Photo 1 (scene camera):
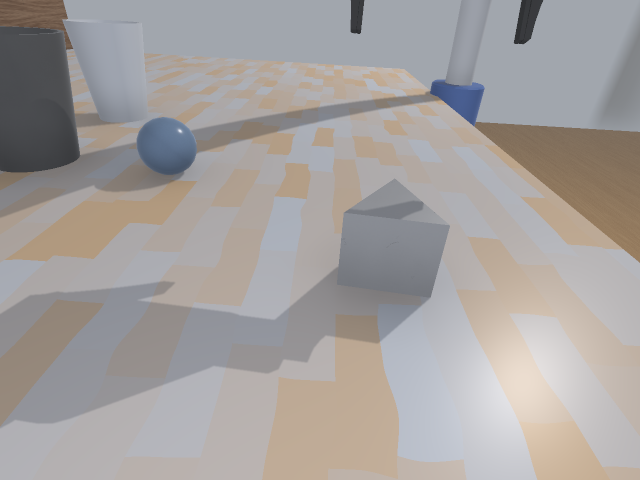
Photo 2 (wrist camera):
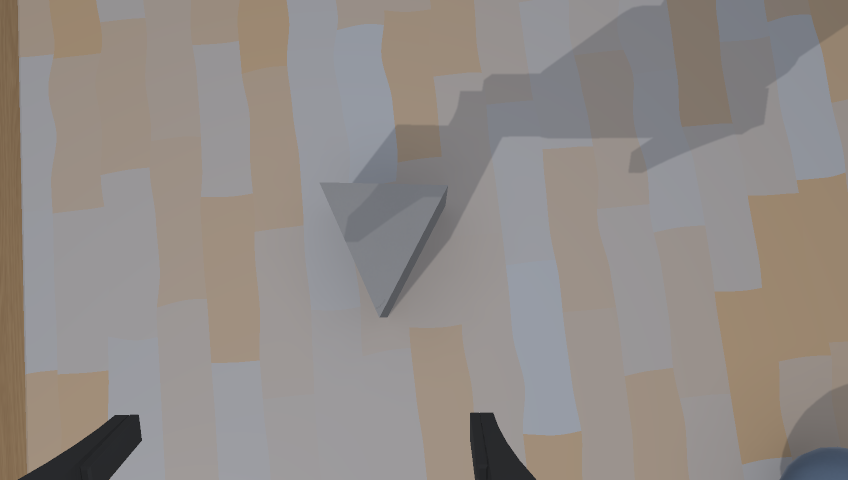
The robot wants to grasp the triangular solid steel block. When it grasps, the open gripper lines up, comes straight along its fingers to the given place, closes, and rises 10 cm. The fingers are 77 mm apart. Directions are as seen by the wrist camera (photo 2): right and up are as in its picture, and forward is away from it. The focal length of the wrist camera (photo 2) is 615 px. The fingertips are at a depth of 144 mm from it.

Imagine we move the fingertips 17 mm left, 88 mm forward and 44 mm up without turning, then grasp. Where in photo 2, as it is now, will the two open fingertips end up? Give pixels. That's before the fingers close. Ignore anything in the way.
(202, 240) and (406, 238)

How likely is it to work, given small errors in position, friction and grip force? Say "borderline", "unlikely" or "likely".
unlikely
